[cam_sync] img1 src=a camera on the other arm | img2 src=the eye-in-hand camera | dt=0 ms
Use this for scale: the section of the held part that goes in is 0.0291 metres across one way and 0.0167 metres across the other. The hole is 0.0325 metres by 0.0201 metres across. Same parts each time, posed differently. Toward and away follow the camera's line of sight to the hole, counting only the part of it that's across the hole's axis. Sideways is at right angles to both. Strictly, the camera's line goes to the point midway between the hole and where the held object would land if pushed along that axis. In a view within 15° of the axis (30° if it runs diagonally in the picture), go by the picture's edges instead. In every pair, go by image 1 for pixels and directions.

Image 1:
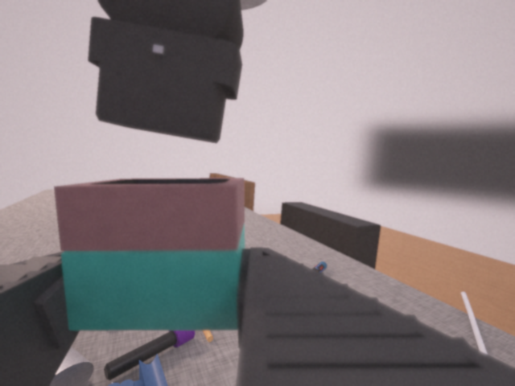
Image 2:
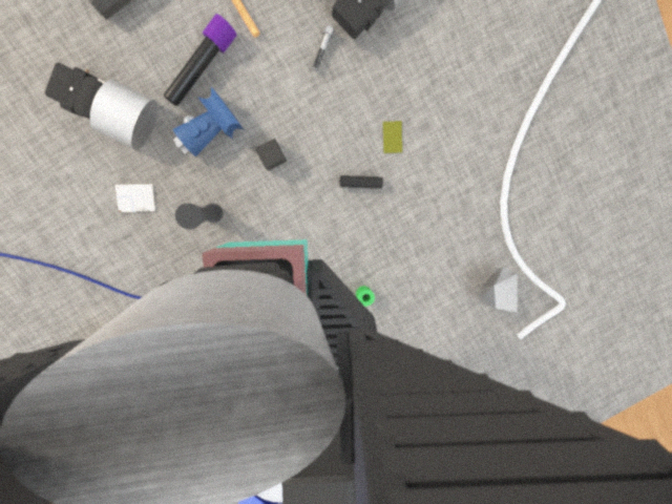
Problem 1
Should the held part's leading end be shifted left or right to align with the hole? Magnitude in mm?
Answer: right, 0.5 mm
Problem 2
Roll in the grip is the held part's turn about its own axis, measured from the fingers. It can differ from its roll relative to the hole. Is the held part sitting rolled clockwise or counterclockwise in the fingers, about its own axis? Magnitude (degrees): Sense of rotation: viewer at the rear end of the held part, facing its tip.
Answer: 0°
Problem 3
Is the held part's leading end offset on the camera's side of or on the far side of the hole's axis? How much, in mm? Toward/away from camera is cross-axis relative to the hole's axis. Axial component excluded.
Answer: far side, 2.9 mm
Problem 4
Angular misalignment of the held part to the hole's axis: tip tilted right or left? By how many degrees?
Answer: left, 9°
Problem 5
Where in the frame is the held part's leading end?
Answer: (163, 133)
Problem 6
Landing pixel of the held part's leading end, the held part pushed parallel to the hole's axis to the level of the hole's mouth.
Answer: (165, 180)
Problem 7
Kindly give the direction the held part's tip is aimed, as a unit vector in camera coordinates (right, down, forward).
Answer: [-0.17, 0.98, 0.13]

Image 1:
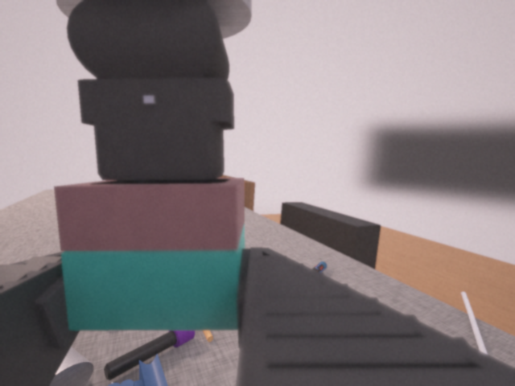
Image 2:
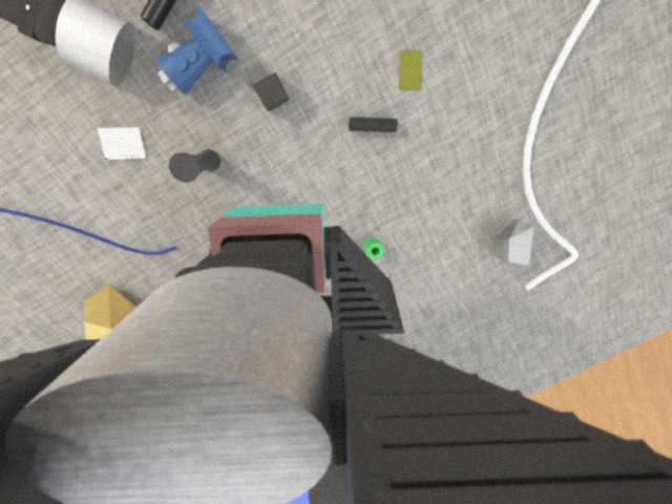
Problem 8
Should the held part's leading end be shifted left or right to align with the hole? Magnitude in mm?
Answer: 0.0 mm
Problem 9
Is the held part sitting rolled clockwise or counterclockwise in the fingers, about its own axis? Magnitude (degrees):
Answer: 0°
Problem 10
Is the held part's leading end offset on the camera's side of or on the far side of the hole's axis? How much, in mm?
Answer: 0.0 mm
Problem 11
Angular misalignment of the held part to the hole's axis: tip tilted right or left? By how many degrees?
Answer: 0°
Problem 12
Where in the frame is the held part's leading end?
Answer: (167, 177)
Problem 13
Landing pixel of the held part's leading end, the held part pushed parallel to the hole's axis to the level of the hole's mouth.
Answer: (167, 181)
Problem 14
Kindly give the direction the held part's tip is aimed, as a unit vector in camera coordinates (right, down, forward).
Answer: [0.01, 0.99, 0.12]

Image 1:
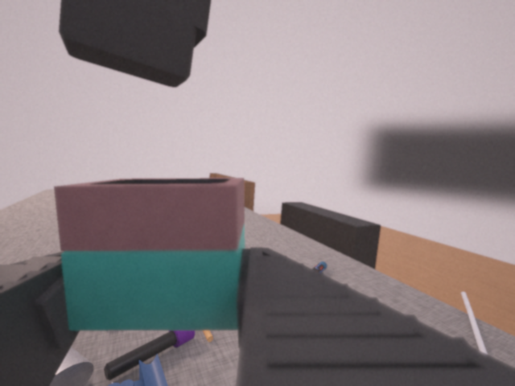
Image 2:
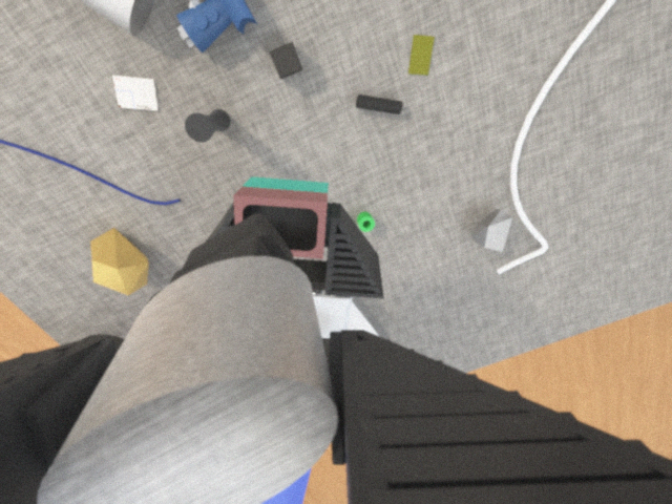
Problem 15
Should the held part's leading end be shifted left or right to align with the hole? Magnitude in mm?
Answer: right, 7.7 mm
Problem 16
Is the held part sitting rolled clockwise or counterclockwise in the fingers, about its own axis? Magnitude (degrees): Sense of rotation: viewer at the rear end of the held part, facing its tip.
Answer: counterclockwise, 26°
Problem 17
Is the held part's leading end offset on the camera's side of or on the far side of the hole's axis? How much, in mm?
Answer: far side, 7.5 mm
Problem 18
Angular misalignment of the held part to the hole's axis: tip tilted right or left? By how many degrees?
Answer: left, 9°
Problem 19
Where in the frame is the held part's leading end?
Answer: (129, 68)
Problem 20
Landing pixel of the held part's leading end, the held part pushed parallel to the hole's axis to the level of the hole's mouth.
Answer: (137, 180)
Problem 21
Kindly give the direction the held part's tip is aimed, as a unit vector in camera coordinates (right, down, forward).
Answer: [-0.17, 0.98, 0.11]

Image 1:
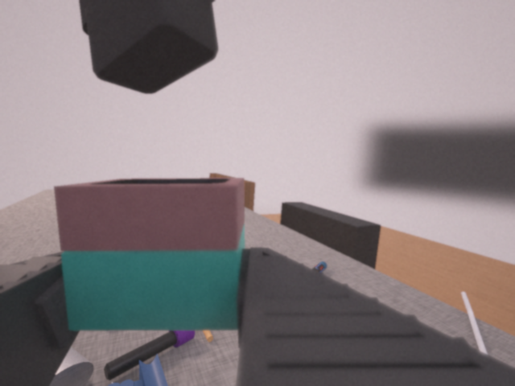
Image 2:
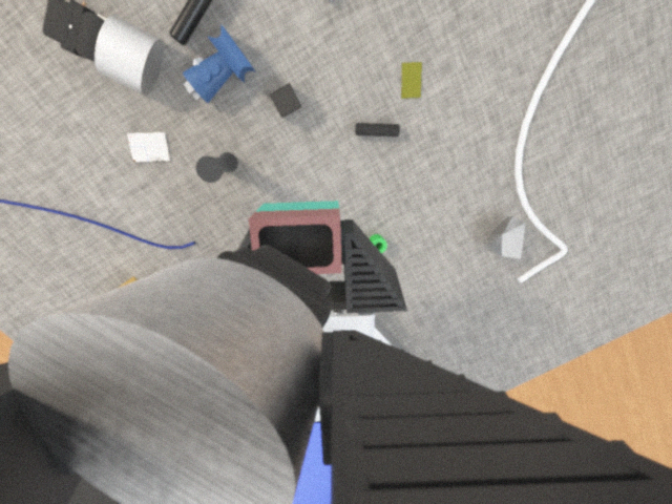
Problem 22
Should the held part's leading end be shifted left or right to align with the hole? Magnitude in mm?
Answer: right, 1.5 mm
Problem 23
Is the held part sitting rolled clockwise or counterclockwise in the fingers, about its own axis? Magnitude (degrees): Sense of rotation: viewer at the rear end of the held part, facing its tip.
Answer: clockwise, 32°
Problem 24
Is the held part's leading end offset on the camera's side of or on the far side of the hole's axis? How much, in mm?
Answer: camera's side, 3.2 mm
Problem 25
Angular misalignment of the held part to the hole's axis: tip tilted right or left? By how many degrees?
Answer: right, 4°
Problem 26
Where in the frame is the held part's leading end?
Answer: (155, 66)
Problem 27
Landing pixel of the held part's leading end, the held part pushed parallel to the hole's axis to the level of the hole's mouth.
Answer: (161, 182)
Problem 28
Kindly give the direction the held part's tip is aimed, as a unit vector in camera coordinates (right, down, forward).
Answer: [0.14, 0.99, -0.03]

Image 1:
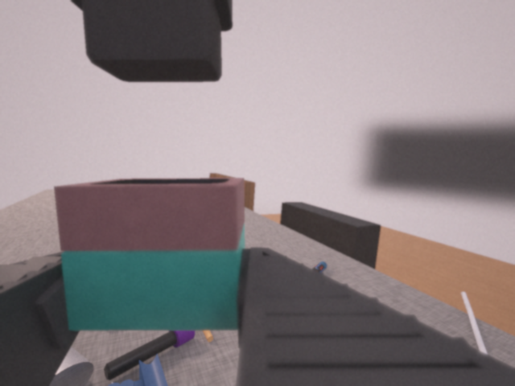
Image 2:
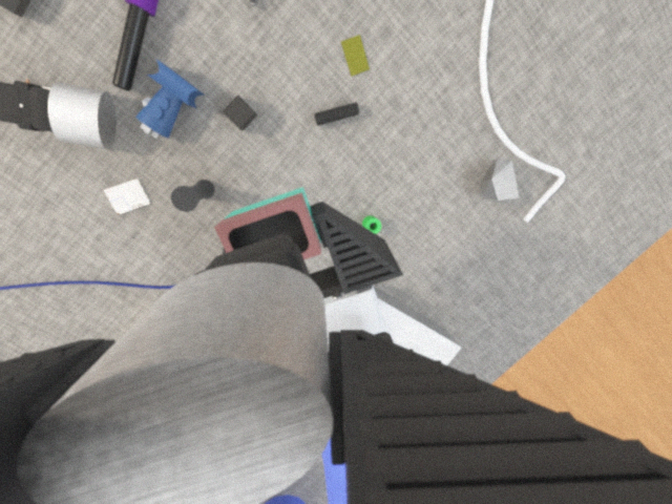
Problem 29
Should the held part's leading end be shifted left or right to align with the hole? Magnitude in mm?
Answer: right, 0.2 mm
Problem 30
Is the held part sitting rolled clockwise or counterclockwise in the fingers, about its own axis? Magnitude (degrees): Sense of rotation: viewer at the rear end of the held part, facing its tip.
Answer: counterclockwise, 16°
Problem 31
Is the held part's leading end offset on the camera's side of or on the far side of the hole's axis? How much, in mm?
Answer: camera's side, 0.5 mm
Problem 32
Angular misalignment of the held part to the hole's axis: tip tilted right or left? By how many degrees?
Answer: 0°
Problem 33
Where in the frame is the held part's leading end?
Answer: (161, 72)
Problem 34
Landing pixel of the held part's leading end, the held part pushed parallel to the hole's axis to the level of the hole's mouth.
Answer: (167, 181)
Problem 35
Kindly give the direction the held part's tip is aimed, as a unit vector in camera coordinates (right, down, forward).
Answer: [0.00, 0.99, 0.12]

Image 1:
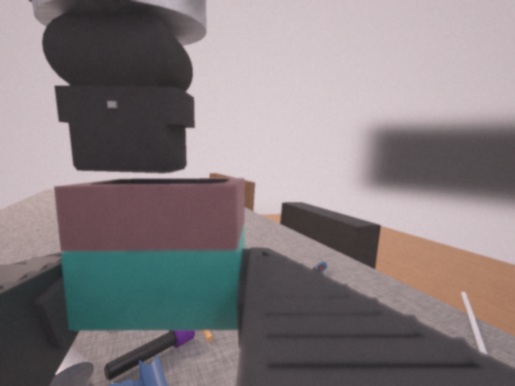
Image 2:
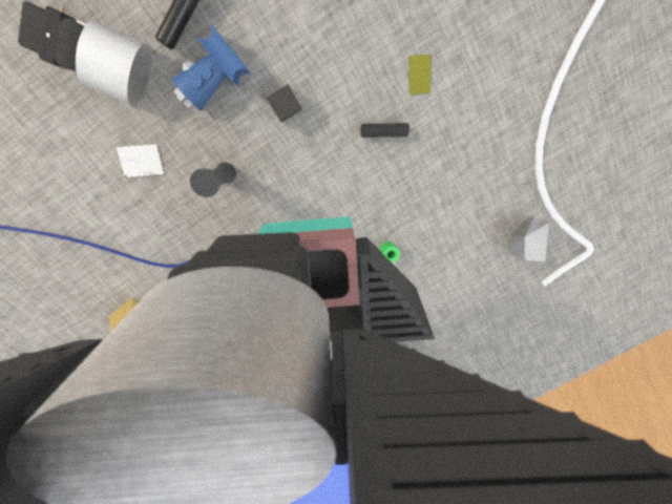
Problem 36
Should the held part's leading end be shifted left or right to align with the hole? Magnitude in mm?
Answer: right, 8.6 mm
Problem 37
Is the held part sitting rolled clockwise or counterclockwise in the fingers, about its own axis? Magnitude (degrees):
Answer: 0°
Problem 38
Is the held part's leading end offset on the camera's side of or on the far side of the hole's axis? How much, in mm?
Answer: far side, 16.0 mm
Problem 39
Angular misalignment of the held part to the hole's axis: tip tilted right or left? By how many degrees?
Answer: 0°
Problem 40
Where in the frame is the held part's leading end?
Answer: (134, 169)
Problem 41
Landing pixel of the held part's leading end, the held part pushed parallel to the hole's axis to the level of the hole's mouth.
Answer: (135, 178)
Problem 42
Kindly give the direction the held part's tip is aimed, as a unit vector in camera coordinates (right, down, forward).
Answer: [-0.03, 0.98, 0.19]
